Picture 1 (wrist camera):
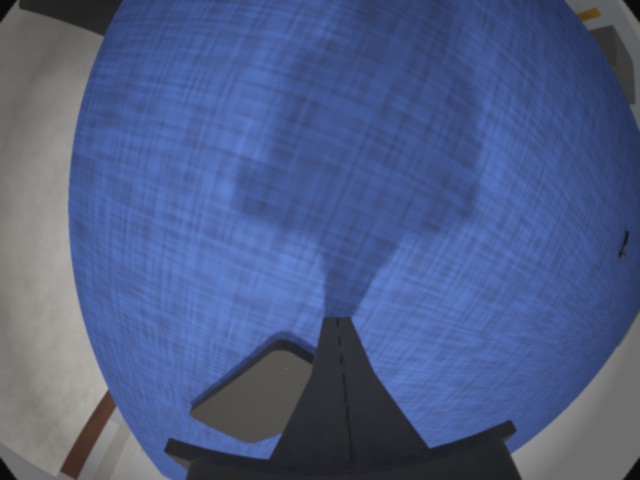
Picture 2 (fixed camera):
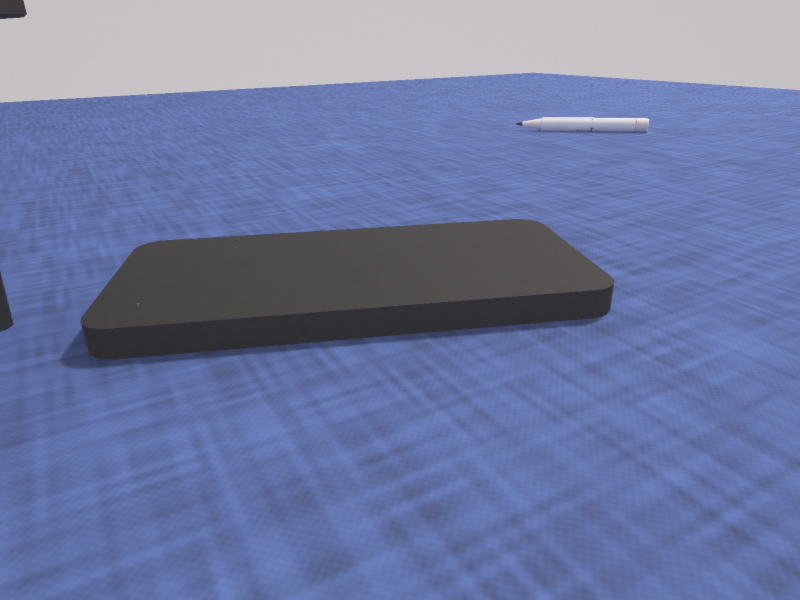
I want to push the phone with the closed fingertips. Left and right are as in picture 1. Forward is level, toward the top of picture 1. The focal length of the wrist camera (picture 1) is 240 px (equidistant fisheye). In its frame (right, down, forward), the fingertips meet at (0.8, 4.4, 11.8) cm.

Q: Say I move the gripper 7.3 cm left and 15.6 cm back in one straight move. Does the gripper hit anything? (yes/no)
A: yes
